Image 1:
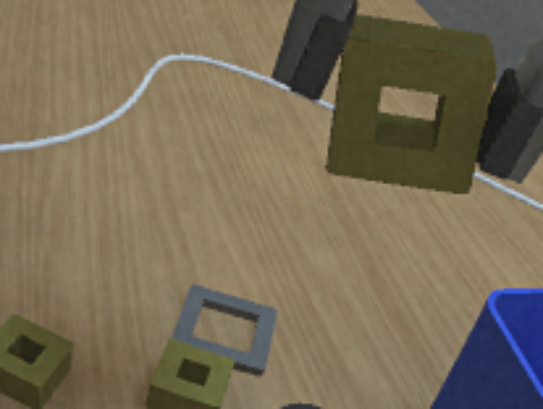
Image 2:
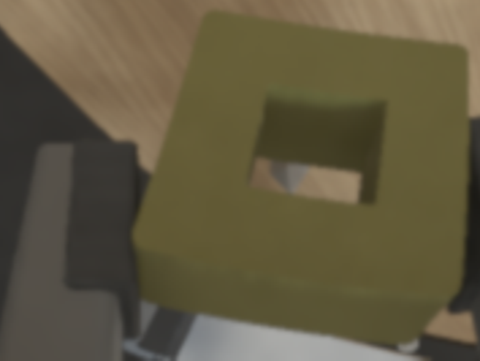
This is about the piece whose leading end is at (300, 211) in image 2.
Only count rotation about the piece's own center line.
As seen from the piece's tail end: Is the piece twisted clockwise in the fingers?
yes

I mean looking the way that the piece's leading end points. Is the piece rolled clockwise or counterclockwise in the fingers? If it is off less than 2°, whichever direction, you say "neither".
clockwise

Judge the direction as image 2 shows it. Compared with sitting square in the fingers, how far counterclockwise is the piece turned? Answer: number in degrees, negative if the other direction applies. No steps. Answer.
-15.2

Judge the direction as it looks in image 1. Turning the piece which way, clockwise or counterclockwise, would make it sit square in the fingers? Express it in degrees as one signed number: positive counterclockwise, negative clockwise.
-15.2
